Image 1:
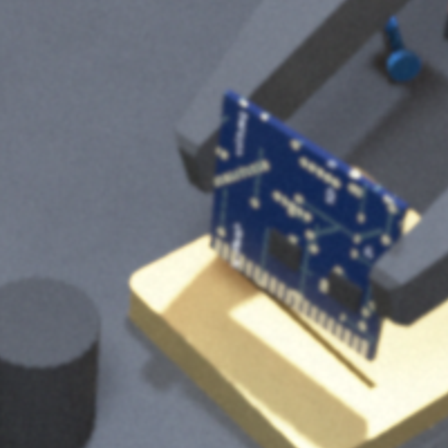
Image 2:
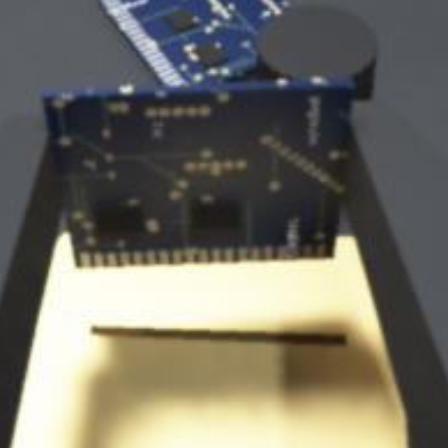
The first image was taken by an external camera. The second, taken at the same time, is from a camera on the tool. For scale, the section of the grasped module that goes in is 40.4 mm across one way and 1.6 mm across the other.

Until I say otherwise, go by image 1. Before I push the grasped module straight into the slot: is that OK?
No. Turn the grasped module 6.3° clockwise, as seen from its top. Shift the grasped module 2.7 mm right and 6.0 mm away from the camera. Then guide it straight in.
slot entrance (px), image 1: (301, 322)
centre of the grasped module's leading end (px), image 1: (289, 302)
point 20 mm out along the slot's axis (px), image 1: (315, 246)
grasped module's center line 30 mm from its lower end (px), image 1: (308, 177)
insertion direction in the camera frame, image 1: [-0.01, 0.63, 0.78]
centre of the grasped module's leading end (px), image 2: (204, 261)
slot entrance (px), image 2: (216, 335)
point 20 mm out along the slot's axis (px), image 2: (211, 257)
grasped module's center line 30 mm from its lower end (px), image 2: (199, 124)
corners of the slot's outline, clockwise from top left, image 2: (90, 324), (346, 334), (347, 346), (88, 335)
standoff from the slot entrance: 10.7 mm
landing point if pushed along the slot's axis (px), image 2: (207, 302)
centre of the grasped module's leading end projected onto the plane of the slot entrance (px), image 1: (283, 342)

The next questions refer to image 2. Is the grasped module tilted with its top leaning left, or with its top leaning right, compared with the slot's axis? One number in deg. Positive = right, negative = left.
1.1
